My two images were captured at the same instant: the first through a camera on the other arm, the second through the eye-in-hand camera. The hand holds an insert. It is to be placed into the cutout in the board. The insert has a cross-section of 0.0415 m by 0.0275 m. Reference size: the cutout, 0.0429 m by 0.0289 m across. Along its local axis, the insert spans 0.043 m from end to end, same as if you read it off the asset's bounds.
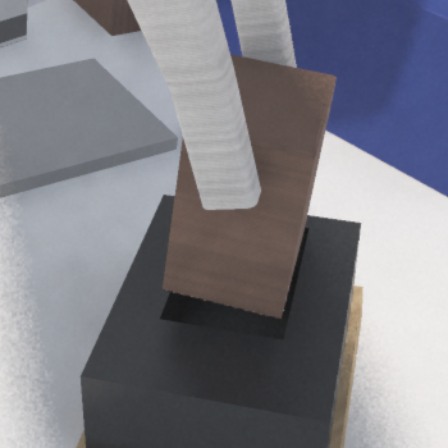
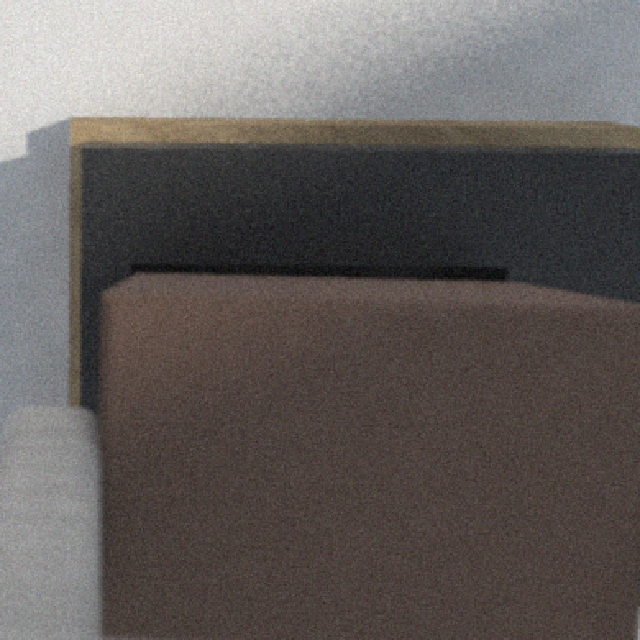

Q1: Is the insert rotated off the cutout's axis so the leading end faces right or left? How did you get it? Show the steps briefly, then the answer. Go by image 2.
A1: Leading end at (319, 400)
30 mm back along its center line: (349, 450)
If it were straight, that would be at (375, 484)
The difference has a component of 26.7 px left
At about 11.52 px/mm, that's 26.7 / 11.52 = 2.3 mm
Its tail end leans asin(2.3 / 30) = 4° that way, so its leading end points right
Answer: Right
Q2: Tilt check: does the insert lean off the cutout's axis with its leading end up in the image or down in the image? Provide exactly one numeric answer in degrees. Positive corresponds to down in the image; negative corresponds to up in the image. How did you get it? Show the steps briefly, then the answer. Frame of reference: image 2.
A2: Leading end at (319, 400)
30 mm back along its center line: (349, 450)
If it were straight, that would be at (375, 484)
The difference has a component of 33.7 px up in the image
At about 11.04 px/mm, that's 33.7 / 11.04 = 3.1 mm
Its tail end leans asin(3.1 / 30) = 6° that way, so its leading end points down in the image
Answer: 6
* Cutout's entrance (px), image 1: (238, 270)
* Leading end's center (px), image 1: (238, 255)
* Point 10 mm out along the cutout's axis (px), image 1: (240, 238)
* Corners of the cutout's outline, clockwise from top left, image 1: (201, 212), (309, 228), (283, 340), (159, 319)
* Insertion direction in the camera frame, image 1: [0.00, 0.85, 0.53]
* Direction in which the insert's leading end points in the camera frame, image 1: [-0.11, 0.87, 0.48]
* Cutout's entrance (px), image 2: (313, 388)
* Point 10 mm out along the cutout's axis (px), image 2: (327, 410)
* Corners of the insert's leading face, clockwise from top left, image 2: (144, 280), (508, 289), (496, 521), (139, 506)
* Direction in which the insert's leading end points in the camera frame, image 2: [0.09, -0.08, 0.99]
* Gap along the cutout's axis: 4.6 mm
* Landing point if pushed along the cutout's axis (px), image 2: (313, 390)
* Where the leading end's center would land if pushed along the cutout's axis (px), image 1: (237, 270)
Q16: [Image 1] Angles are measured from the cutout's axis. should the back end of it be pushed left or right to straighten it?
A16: left
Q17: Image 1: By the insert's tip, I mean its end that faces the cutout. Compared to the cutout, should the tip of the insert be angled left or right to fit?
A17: Right.
